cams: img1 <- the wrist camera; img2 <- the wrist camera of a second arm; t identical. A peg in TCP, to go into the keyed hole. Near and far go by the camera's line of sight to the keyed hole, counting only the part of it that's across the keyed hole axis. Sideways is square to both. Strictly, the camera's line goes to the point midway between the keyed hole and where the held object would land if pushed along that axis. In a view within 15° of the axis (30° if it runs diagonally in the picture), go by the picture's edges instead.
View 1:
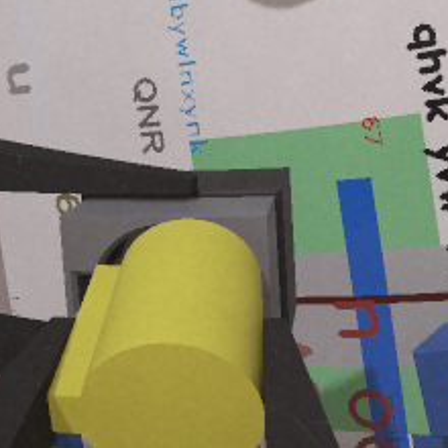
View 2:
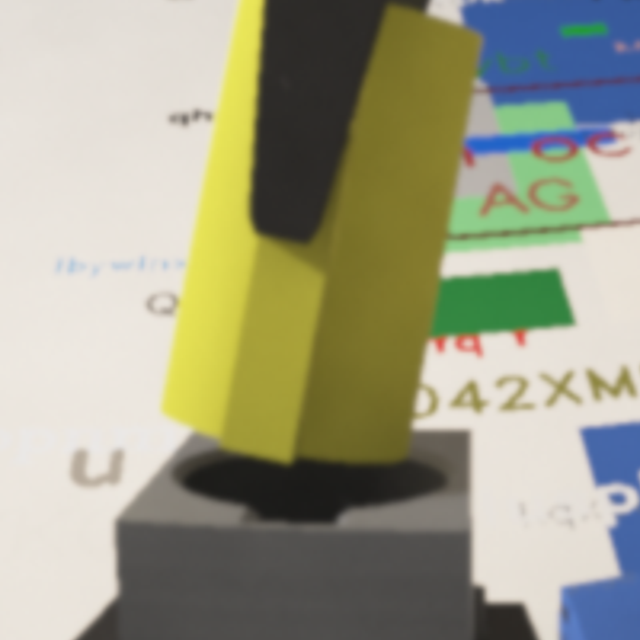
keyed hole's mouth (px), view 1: (165, 295)
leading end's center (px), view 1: (190, 281)
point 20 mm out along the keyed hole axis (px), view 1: (142, 330)
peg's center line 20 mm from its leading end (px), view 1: (182, 335)
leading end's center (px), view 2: (283, 431)
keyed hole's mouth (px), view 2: (314, 471)
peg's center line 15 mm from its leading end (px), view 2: (309, 290)
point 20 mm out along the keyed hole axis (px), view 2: (311, 274)
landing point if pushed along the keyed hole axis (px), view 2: (284, 457)
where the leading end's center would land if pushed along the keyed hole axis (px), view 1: (193, 277)

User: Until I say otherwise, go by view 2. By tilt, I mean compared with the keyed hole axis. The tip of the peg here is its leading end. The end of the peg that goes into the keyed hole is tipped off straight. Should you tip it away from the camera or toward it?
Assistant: away

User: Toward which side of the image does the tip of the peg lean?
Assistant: Left

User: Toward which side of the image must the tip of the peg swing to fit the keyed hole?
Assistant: Right

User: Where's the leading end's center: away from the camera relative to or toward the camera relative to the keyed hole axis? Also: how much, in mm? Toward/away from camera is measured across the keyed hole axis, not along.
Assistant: 5.8 mm away

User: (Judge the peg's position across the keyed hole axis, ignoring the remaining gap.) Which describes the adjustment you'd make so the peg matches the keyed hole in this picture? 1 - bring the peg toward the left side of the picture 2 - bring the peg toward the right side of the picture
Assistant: 2

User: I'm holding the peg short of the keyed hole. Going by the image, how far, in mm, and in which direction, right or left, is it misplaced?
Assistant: 3.0 mm, left

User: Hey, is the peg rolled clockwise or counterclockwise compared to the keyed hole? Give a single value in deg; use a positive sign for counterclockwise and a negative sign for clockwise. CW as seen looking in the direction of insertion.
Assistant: -2

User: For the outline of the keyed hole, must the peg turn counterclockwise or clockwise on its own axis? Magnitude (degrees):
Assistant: 2° counterclockwise
